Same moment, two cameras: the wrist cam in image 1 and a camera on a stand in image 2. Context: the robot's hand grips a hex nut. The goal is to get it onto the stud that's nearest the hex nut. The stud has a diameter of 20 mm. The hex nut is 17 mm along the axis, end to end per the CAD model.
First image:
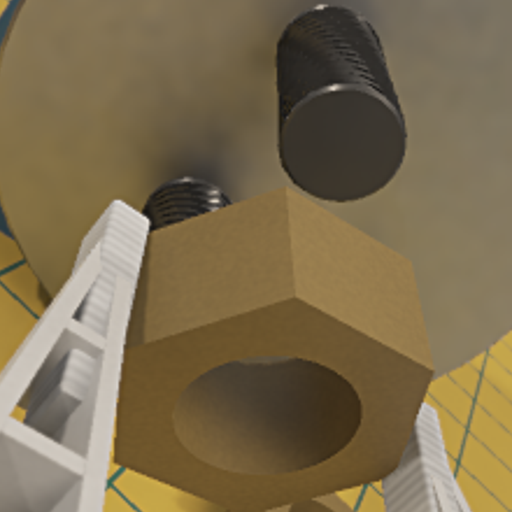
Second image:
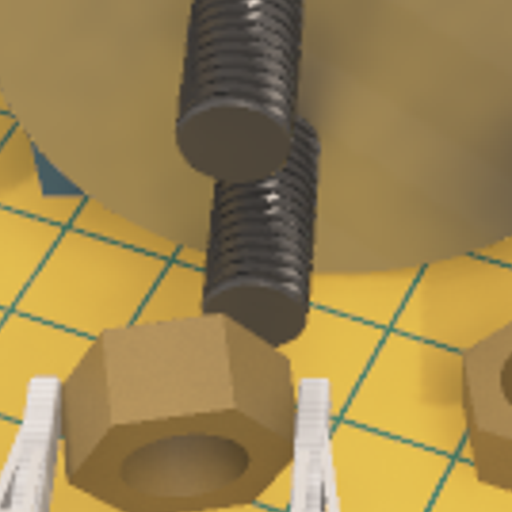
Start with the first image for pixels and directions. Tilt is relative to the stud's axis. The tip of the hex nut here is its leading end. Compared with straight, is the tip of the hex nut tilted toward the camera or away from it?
The tip is tilted 13° toward the camera.

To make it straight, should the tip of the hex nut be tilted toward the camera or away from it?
The tip should be tilted 13° away from the camera.

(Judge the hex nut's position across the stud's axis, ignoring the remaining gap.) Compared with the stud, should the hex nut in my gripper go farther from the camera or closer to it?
It should go closer to the camera.

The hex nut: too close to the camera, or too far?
Too far

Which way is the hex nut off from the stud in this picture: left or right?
left

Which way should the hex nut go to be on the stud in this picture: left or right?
right

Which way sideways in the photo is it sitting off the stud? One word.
left
